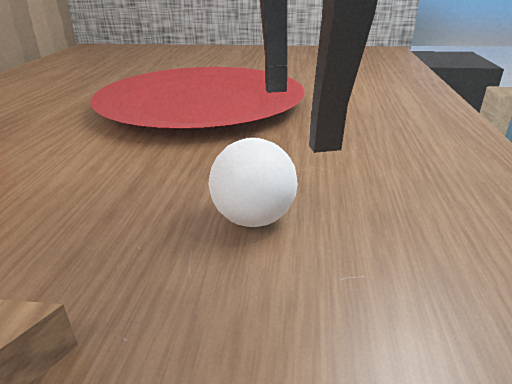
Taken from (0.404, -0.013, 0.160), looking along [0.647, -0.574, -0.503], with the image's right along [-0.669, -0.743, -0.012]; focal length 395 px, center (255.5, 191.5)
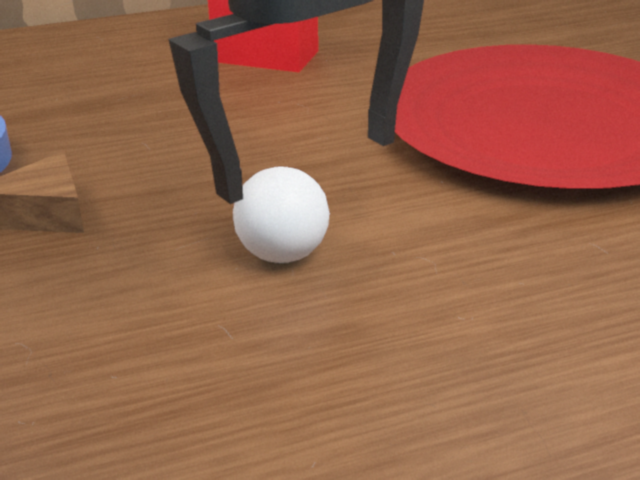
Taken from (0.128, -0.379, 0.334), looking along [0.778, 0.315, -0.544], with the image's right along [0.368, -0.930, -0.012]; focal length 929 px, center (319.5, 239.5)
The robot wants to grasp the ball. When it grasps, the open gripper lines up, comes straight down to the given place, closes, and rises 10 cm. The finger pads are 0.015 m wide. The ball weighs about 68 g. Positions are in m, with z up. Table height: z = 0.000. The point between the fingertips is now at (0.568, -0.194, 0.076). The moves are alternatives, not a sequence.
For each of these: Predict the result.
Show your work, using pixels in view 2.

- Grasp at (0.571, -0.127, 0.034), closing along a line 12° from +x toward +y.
Open fingertips: (190, 248) and (232, 167)
Their height above the table: 0.034 m
Way in: clear.
Between the pads: nothing. They close 0.007 m to the side of it.
Answer: The fingers miss it, and close on air.

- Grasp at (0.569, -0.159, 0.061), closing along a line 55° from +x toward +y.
Open fingertips: (217, 146) and (300, 213)
Their height above the table: 0.061 m
Way in: clear.
Between the pads: nothing. They close 0.003 m short of it.
Answer: The fingers miss it, and close on air.

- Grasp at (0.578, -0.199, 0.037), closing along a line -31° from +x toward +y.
Open fingertips: (255, 245) and (386, 191)
Their height above the table: 0.037 m
Way in: clear.
The fingers overlap it by 0.014 m from their tips.
They only catch its edge, so the first finger pushes it aside.
Answer: A finger catches its edge, and pushes it aside.

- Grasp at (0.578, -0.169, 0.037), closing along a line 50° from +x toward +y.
Open fingertips: (245, 174) and (316, 247)
Their height above the table: 0.037 m
Way in: clear.
The fingers overlap it by 0.023 m from their tips.
Width at the pads: 0.057 m
Once gripped, the pads press on it about 10° from head-on.
Weight: about 68 g
Center of mass: (281, 215), 0.003 m horizontally from the middle of where it's gripped
The pads can hold that.
Answer: It's held firmly, and lifts cleanly.

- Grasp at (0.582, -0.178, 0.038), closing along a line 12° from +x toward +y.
Open fingertips: (278, 251) and (309, 168)
Their height above the table: 0.038 m
Way in: clear.
The fingers overlap it by 0.022 m from their tips.
Width at the pads: 0.057 m
Once gripped, the pads press on it about 10° from head-on.
Weight: about 68 g
Center of mass: (281, 215), 0.009 m horizontally from the middle of where it's gripped
The pads can hold that.
Answer: It's held firmly, and lifts cleanly.

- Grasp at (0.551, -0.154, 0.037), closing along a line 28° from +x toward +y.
Open fingertips: (234, 184) and (240, 272)
Their height above the table: 0.037 m
Way in: clear.
The fingers overlap it by 0.015 m from their tips.
They only catch its edge, so the first finger pushes it aside.
Answer: A finger catches its edge, and pushes it aside.

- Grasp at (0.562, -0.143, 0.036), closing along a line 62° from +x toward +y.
Open fingertips: (184, 184) and (281, 247)
Their height above the table: 0.036 m
Way in: clear.
The fingers overlap it by 0.014 m from their tips.
They only catch its edge, so the first finger pushes it aside.
Answer: A finger catches its edge, and pushes it aside.

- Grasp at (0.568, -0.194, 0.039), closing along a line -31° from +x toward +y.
Open fingertips: (240, 249) and (374, 194)
Their height above the table: 0.039 m
Way in: clear.
The fingers overlap it by 0.012 m from their tips.
They meet a corner or a slope.
That's too steep for friction to hold.
Answer: It slips out as the fingers close.
